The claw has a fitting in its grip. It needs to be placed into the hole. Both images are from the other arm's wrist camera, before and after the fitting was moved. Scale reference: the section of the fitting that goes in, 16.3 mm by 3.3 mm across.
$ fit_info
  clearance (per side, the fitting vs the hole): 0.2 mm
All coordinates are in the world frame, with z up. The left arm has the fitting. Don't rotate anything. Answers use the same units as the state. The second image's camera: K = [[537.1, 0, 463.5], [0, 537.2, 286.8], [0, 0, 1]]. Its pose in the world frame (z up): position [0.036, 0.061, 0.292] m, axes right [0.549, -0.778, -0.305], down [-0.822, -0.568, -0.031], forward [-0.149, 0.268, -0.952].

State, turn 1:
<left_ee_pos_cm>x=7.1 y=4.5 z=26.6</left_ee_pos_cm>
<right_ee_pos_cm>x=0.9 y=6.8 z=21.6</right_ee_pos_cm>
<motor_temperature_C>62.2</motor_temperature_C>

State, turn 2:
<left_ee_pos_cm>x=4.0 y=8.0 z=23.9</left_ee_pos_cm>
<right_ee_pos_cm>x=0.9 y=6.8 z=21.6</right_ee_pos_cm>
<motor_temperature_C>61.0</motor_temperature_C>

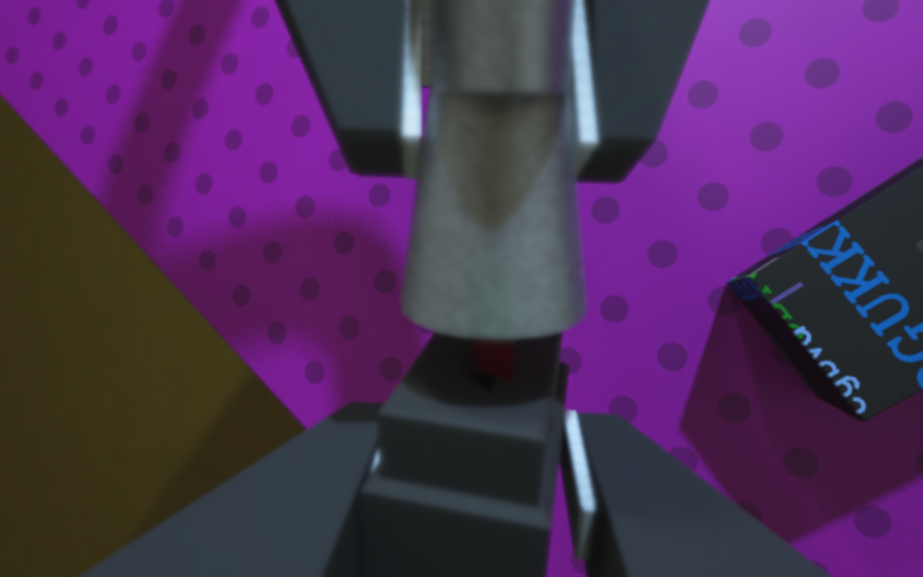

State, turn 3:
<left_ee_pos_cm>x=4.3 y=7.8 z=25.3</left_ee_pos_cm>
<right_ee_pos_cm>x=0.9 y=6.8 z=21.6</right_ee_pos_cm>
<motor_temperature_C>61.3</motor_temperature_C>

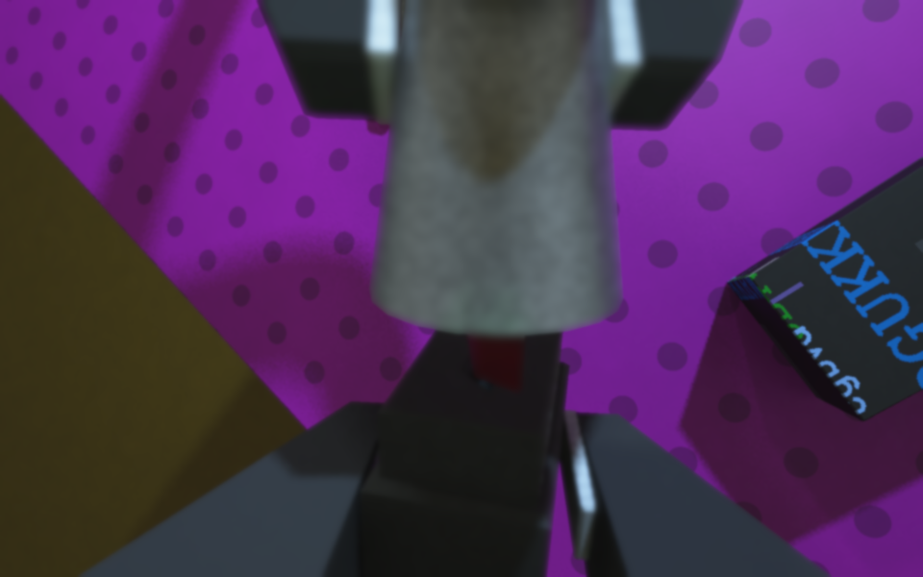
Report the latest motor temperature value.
61.3 C
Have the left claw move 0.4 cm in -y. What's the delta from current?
x=0.0 y=-0.4 z=0.0
